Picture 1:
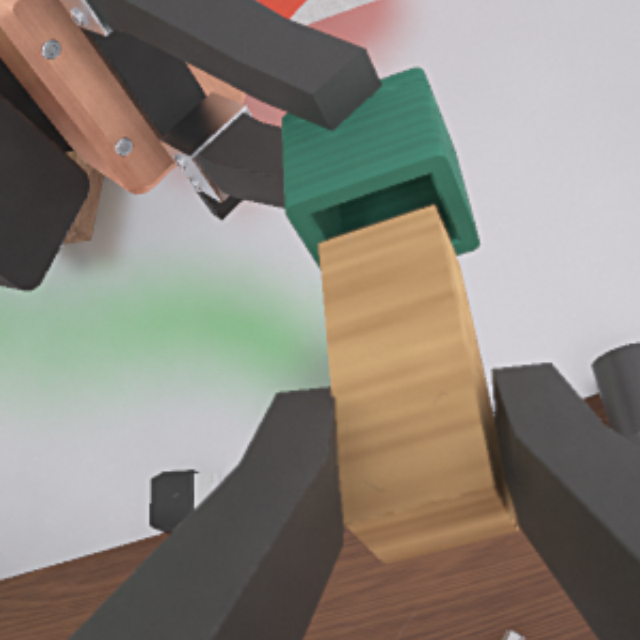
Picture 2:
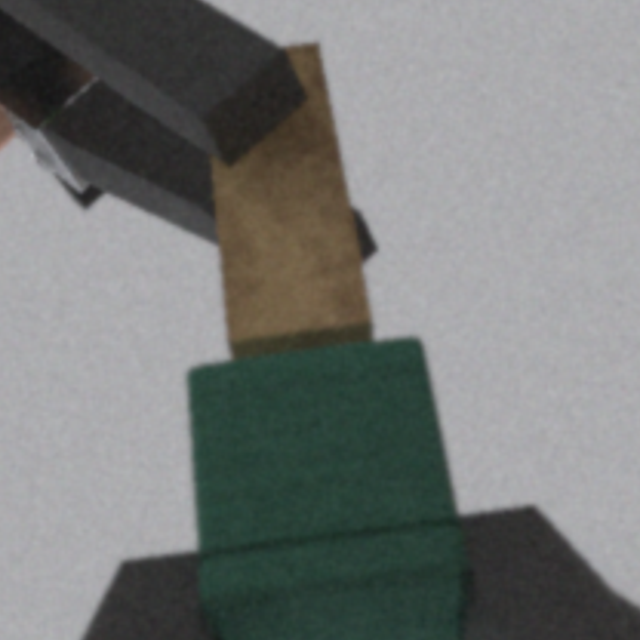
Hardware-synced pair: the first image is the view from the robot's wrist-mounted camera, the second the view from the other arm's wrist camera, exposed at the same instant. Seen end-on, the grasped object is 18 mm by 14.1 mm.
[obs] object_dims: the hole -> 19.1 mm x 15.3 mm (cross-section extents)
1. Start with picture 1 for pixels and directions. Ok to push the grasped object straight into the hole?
Yes. It's lined up and straight, so slide it straight in.
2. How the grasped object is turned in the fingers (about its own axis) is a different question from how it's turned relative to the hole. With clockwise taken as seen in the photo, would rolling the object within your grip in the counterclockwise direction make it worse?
Yes
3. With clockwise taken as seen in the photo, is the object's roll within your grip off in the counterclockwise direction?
Yes
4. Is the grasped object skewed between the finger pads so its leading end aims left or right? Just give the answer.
Left
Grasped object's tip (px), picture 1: [391, 253]
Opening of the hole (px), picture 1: [386, 228]
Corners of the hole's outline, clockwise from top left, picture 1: [310, 216], [430, 175], [457, 241], [347, 276]
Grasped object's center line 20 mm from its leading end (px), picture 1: [408, 359]
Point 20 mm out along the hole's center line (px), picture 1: [402, 328]
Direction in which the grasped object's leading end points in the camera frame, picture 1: [-0.11, -0.80, 0.59]
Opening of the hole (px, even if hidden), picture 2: [314, 431]
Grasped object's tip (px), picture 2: [307, 387]
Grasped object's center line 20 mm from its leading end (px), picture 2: [288, 246]
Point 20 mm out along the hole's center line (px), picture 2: [294, 282]
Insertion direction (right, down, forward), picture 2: [0.10, 0.84, -0.53]
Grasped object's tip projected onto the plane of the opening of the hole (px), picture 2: [313, 432]
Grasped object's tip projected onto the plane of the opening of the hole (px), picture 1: [387, 228]
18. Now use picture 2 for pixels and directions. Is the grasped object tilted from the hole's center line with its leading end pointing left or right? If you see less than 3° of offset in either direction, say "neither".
neither
